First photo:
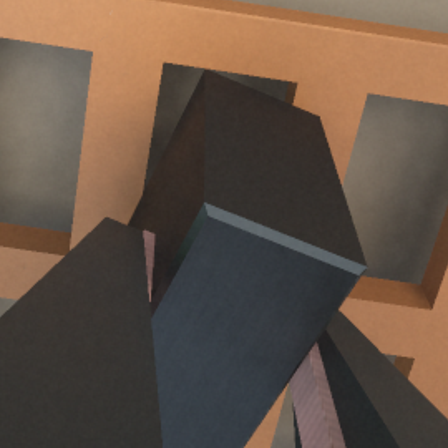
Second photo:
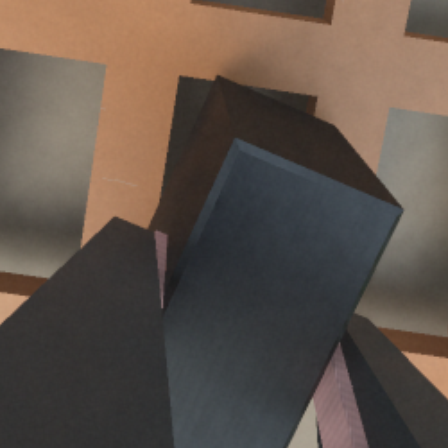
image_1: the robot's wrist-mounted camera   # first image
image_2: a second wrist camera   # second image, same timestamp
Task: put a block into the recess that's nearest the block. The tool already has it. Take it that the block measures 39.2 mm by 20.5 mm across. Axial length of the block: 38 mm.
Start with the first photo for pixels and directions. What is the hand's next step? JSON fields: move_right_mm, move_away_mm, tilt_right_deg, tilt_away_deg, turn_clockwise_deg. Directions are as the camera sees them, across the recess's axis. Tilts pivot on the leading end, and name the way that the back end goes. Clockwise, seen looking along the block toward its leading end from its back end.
{"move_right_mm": -0.4, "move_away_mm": -0.3, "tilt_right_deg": 1, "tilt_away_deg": -1, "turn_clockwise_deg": -15}
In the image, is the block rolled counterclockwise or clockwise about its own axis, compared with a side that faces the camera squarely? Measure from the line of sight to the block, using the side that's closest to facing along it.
clockwise
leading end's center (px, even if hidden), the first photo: (212, 182)
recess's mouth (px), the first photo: (209, 179)
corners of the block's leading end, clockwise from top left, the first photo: (207, 72), (311, 116), (216, 279), (122, 243)
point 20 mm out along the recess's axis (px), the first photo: (212, 252)
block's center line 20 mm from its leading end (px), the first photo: (213, 259)
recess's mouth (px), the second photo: (227, 207)
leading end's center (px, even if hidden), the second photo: (225, 207)
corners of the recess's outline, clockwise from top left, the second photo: (179, 75), (317, 96), (274, 332), (141, 313)
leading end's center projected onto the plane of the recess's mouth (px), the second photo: (225, 205)
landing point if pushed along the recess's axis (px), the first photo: (212, 180)
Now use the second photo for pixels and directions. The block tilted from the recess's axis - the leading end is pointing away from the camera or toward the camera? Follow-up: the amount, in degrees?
1° away
